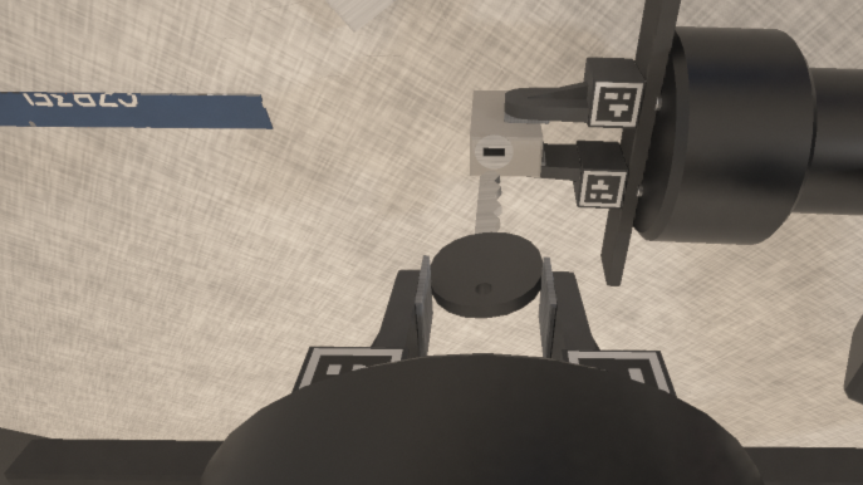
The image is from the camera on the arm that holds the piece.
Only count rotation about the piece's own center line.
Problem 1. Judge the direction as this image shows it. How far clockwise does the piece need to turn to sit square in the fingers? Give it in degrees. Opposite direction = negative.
+7
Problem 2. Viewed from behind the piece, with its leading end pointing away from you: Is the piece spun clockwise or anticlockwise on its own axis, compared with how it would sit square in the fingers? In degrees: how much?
7° anticlockwise
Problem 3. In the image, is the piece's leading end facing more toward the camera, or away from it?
away
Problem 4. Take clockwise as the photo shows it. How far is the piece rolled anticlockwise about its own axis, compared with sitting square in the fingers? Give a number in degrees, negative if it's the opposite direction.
+7
